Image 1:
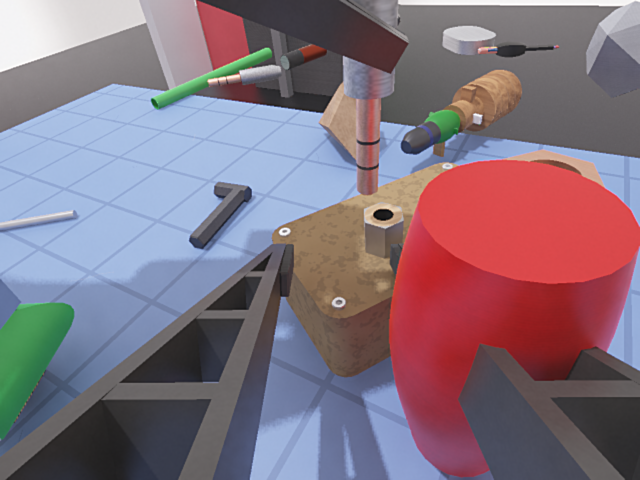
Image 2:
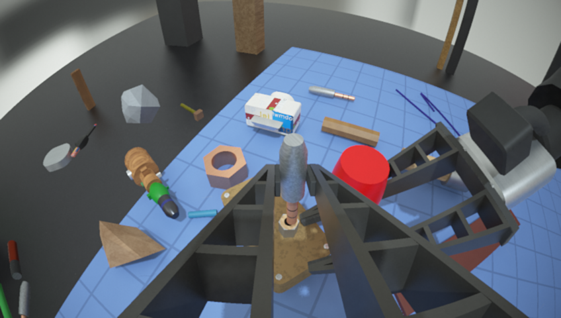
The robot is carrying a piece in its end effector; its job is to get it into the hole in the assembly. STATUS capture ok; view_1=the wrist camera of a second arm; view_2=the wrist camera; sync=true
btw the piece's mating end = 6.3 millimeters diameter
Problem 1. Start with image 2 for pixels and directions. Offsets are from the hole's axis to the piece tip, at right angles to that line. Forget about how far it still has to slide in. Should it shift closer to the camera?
No
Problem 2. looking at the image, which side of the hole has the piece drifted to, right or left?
right
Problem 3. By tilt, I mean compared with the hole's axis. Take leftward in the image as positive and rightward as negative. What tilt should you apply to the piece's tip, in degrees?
2°
